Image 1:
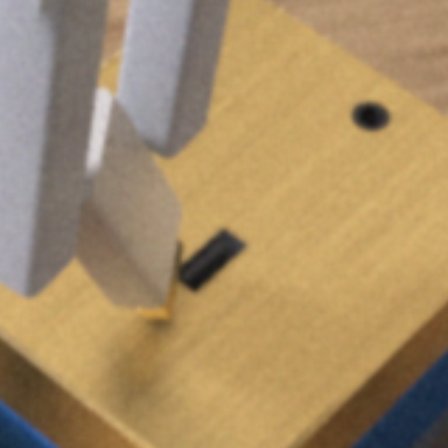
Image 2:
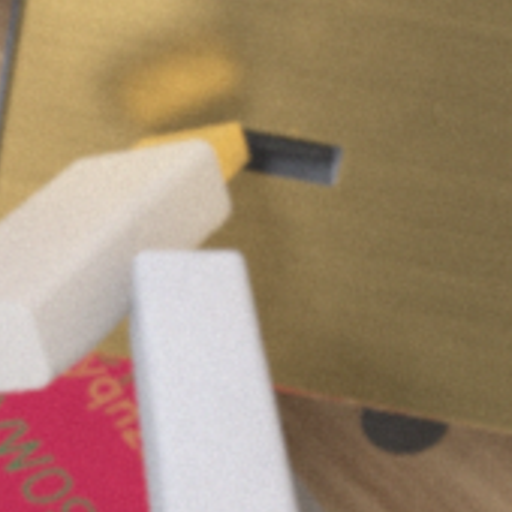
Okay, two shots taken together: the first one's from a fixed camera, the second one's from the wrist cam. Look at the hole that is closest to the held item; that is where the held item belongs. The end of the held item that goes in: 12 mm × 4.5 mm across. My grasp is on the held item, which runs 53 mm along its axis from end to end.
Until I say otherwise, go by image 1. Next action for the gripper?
Tilt the held item's rear end 13.9 degrees right and 17.1 degrees farther from the camera, pivoting on its tip. Turn it 30.3 degrees clockwise, as seen from its rear end. Move the held item 7 mm right and 7 mm farther from the camera. Then guide it straight in.
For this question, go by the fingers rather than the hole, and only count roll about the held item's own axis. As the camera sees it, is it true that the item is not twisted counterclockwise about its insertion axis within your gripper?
No
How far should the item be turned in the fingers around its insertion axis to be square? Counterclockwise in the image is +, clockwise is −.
-20.7°
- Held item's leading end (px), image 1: (164, 281)
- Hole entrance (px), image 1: (209, 260)
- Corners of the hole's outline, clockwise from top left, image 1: (169, 275), (223, 227), (248, 245), (195, 293)
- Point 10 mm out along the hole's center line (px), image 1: (213, 220)
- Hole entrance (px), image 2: (283, 156)
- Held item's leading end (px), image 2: (196, 149)
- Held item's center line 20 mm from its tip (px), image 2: (119, 216)
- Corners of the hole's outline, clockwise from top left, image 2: (231, 125), (344, 146), (333, 187), (222, 166)
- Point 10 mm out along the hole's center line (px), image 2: (283, 199)
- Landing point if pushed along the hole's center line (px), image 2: (197, 134)
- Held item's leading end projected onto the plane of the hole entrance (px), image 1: (163, 295)
